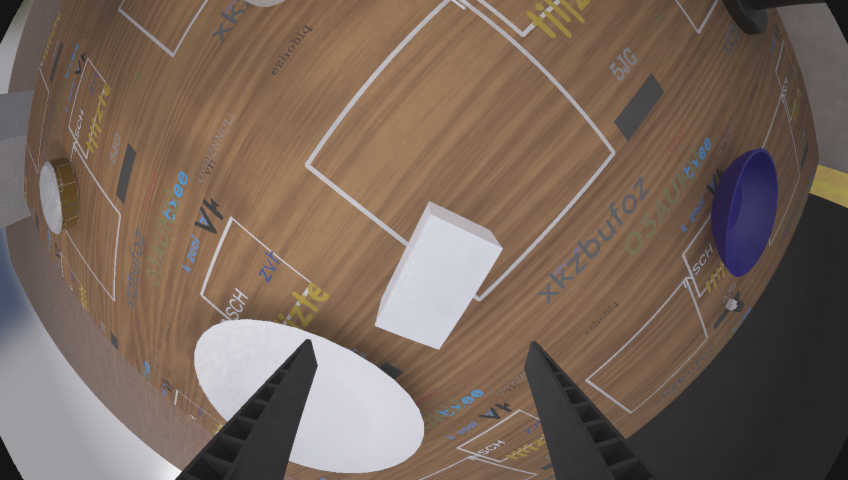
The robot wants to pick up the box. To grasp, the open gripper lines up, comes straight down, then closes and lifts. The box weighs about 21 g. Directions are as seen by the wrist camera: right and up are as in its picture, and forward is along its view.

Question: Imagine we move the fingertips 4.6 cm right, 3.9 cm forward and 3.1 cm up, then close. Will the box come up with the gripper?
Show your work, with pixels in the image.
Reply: Open fingertips: (416, 278) and (577, 276)
Their height above the table: 1.7 cm
Way in: a finger hits the box at (415, 303).
Answer: No.

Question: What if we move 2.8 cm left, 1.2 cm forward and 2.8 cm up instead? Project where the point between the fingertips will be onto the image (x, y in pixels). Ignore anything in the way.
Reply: (361, 291)

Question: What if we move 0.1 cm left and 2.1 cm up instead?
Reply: (418, 314)

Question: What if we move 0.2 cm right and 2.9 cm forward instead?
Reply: (426, 337)

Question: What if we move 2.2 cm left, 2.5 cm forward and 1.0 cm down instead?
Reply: (380, 356)

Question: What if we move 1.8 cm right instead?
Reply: (462, 358)

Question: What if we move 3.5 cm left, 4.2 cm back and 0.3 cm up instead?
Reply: (311, 395)

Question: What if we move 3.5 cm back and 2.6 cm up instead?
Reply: (419, 327)

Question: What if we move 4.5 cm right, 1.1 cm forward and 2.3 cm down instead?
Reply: (508, 387)
